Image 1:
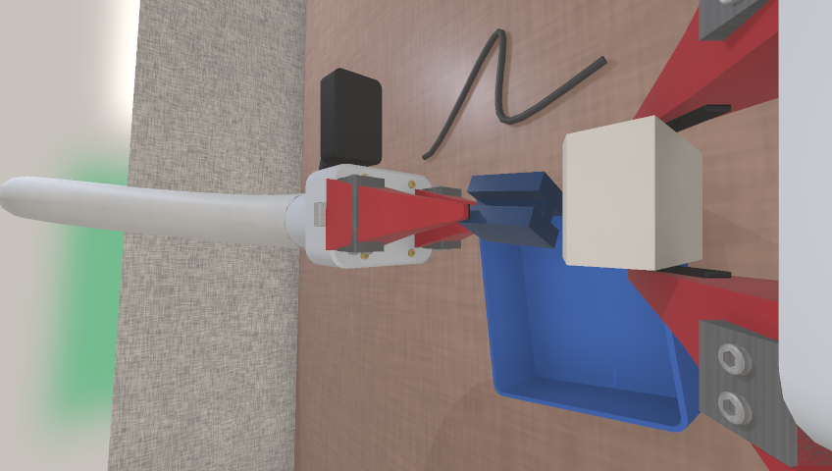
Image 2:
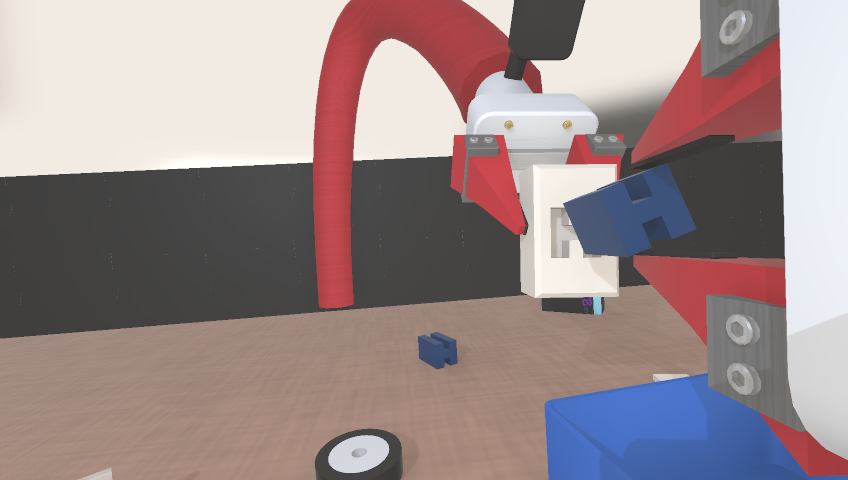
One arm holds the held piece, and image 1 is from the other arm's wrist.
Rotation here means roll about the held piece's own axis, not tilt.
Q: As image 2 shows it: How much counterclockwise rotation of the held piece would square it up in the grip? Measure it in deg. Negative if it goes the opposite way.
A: -22
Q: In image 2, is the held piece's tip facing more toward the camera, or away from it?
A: Away
